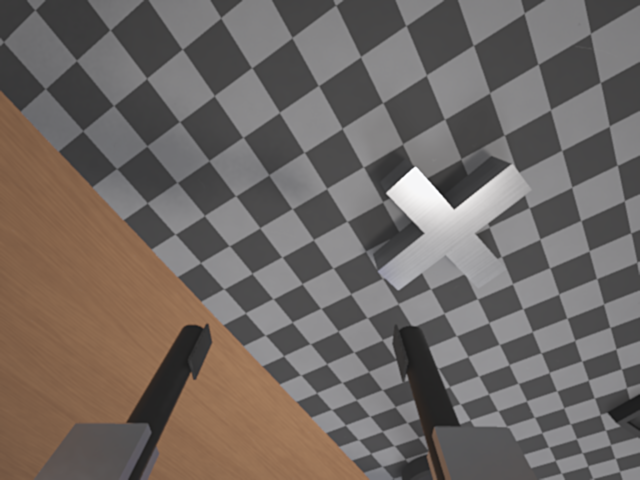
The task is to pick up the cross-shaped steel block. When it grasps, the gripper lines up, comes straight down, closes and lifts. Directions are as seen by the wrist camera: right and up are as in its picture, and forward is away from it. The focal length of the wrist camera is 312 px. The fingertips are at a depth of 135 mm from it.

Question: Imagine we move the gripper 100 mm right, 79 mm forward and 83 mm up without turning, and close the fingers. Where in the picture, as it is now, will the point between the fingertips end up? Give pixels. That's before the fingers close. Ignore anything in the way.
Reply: [454, 178]

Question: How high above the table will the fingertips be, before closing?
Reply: 17 mm

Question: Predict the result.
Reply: A finger hits the cross-shaped steel block on the way in.

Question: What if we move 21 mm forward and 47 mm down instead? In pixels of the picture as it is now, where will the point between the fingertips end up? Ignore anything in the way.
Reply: [304, 415]

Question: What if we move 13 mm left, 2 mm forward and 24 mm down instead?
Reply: [272, 386]

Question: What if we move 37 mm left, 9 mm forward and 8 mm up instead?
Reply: [223, 309]

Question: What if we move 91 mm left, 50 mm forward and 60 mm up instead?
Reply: [153, 206]
